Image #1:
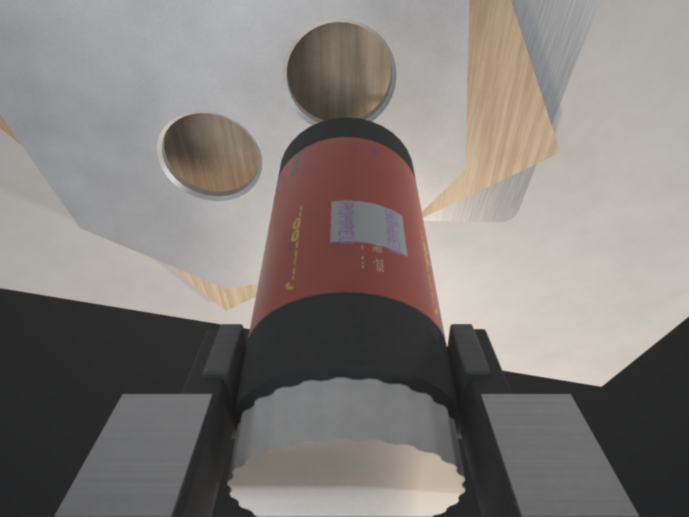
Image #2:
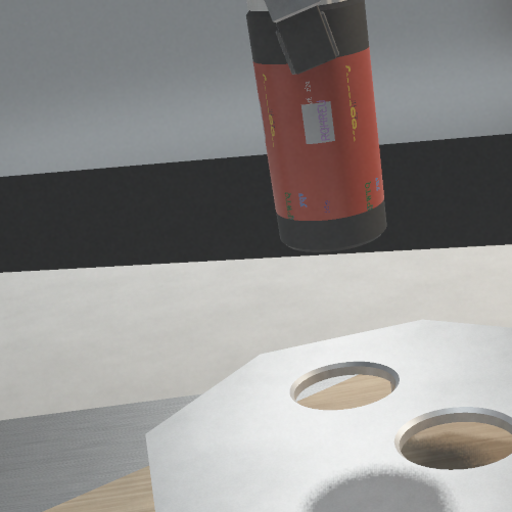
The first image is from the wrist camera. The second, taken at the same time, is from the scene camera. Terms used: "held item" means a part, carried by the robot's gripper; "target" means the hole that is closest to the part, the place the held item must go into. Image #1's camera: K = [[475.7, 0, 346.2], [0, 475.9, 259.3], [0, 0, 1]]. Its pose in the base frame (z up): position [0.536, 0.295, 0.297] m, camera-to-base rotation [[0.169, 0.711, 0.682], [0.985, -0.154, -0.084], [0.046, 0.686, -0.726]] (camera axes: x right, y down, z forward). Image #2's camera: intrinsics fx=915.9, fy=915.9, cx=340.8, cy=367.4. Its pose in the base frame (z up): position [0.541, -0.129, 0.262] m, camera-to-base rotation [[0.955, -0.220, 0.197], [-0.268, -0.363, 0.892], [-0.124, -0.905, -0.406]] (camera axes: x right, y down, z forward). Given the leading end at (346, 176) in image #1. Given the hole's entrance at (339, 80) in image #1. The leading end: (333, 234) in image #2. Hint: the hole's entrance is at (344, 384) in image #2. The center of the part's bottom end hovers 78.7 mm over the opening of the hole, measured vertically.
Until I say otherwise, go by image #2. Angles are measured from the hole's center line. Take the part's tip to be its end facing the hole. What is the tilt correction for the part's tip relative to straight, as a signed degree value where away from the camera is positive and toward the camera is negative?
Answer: -2.6°
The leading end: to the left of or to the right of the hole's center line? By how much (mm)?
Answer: right, 4.7 mm
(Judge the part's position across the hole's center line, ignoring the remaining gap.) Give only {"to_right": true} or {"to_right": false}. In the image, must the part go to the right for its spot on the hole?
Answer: {"to_right": false}
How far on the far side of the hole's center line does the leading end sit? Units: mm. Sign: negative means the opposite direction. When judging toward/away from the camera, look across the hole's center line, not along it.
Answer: +0.2
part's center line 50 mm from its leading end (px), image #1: (346, 268)
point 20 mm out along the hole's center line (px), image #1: (341, 97)
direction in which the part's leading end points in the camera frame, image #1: [0.00, -0.69, 0.72]
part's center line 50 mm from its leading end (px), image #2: (320, 129)
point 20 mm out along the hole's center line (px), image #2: (339, 348)
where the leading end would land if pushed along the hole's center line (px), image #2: (353, 383)
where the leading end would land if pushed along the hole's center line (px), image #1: (339, 89)
